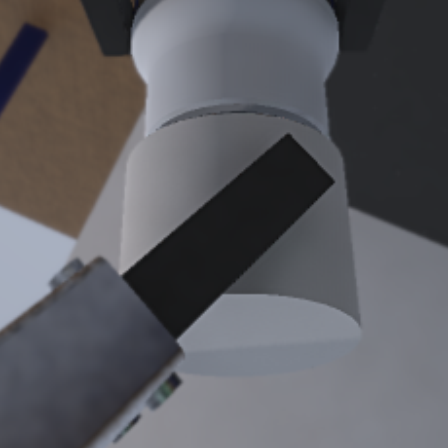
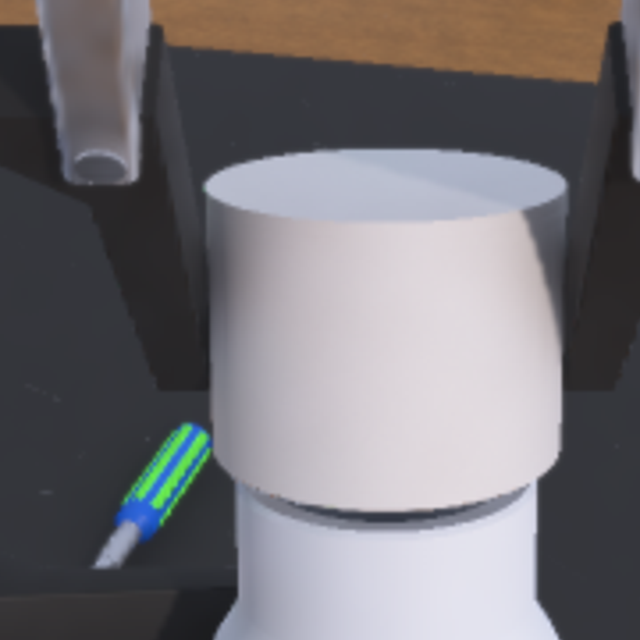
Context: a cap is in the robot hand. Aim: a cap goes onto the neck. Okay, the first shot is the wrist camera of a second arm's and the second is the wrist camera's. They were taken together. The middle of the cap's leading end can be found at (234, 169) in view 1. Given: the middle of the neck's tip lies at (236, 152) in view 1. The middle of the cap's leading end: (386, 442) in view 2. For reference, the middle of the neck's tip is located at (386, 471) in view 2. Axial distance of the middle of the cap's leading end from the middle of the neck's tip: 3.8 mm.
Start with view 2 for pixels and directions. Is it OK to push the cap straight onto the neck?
Yes. It's lined up and straight, so guide it straight on.
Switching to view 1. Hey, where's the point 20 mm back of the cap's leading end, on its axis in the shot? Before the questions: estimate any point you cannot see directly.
(236, 272)
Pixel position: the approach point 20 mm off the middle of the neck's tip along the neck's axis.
(238, 252)
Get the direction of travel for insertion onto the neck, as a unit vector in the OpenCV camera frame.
[0.00, -0.77, 0.64]
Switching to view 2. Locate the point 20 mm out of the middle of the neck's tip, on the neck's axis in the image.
(385, 309)
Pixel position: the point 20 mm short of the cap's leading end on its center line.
(385, 279)
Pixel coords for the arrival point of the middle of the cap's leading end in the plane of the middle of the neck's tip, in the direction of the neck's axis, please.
(386, 473)
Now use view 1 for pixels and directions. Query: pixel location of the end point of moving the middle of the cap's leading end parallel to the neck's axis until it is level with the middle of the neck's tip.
(234, 151)
